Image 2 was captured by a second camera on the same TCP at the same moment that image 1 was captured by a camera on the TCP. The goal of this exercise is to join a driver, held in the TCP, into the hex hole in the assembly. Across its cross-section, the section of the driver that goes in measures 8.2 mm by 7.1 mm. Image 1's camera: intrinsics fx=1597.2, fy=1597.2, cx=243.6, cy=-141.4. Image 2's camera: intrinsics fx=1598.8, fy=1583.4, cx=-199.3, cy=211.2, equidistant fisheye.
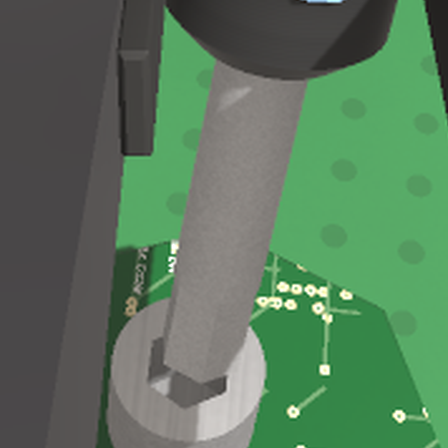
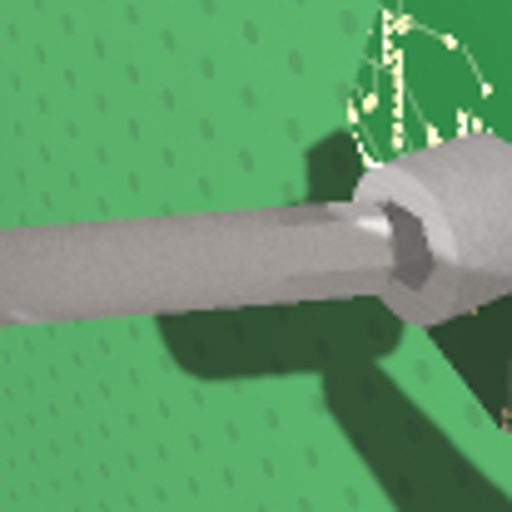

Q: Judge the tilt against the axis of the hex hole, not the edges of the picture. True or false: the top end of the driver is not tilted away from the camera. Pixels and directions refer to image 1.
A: False
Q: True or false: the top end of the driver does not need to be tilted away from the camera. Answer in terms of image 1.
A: True
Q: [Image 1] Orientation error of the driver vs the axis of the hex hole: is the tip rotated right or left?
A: left
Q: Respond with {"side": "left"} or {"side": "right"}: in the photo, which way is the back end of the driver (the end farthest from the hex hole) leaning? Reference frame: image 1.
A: {"side": "right"}
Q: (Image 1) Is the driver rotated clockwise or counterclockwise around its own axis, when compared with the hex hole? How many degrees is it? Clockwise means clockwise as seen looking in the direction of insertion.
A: 5 degrees counterclockwise
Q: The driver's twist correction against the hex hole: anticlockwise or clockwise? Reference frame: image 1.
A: The twist correction is clockwise.
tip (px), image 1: (199, 356)
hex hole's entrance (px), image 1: (188, 366)
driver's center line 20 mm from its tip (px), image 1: (236, 186)
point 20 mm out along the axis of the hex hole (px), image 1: (206, 260)
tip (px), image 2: (383, 245)
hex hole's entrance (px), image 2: (403, 246)
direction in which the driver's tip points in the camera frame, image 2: [1.00, -0.08, -0.05]
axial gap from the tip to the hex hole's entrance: 2 mm
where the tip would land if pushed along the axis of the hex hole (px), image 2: (403, 238)
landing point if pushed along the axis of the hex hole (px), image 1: (197, 367)
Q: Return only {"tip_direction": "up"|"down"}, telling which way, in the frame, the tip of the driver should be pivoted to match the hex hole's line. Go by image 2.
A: {"tip_direction": "up"}
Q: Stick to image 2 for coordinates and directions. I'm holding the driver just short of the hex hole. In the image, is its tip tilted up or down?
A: Down
